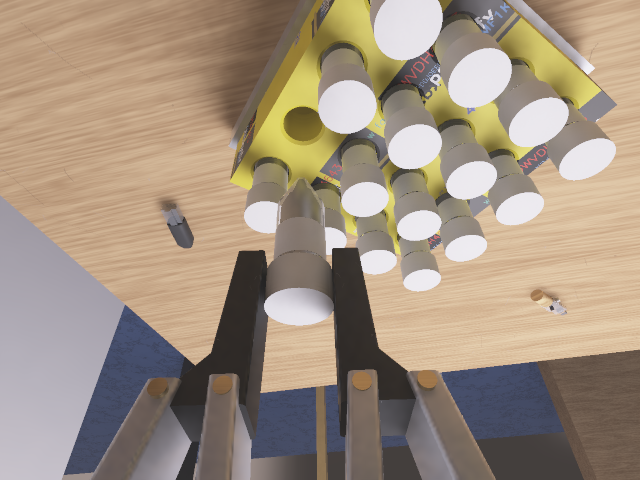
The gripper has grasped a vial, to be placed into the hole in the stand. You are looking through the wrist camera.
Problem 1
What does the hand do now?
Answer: It's lined up and straight, so slide it straight in.

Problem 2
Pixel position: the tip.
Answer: (301, 181)

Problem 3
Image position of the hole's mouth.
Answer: (302, 126)

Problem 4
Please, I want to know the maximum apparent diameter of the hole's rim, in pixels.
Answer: 39

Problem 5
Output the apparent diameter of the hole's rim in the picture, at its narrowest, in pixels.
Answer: 35

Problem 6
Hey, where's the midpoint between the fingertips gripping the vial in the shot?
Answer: (300, 270)

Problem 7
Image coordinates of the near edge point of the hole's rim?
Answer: (303, 108)

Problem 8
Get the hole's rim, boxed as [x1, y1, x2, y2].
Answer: [283, 108, 322, 142]

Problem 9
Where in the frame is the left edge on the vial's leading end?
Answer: (296, 181)

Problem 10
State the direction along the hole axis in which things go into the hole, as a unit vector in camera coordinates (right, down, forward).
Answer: [-0.02, -0.75, 0.66]

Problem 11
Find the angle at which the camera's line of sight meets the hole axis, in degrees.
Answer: 32

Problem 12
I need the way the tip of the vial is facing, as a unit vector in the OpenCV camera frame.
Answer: [-0.02, -0.75, 0.66]

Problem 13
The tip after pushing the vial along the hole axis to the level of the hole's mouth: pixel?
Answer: (302, 125)

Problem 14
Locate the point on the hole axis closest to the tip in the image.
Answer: (301, 182)
